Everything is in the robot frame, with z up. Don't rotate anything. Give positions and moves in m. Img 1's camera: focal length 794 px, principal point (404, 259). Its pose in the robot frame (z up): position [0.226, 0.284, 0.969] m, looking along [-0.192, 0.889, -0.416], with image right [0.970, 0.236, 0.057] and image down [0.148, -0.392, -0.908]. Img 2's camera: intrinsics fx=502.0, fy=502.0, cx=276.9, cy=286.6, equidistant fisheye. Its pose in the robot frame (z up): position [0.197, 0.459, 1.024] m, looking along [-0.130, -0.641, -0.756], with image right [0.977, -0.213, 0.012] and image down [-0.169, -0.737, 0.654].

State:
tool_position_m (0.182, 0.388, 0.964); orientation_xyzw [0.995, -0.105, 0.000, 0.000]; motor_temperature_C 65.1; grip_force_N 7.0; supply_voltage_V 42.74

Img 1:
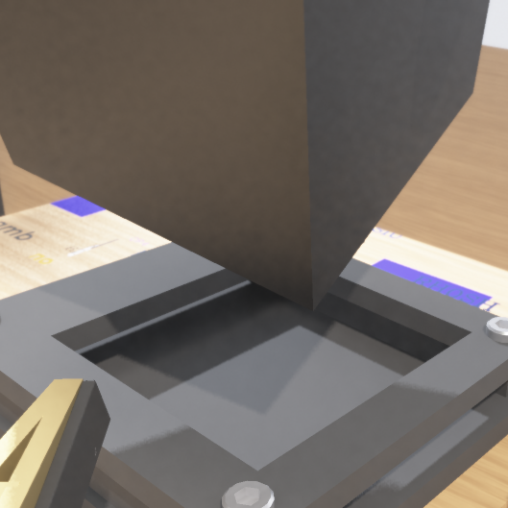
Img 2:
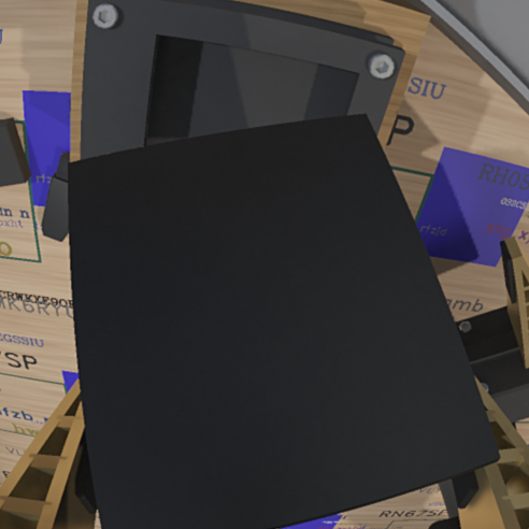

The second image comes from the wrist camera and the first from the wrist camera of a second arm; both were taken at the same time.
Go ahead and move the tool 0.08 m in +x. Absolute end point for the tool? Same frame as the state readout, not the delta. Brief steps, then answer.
Now at (0.182, 0.388, 0.964)
Move by (0.080, 0.000, 0.000)
x: 0.182 + 0.080 = 0.262
y: 0.388 + 0.000 = 0.388
z: 0.964 + 0.000 = 0.964
Answer: (0.262, 0.388, 0.964)
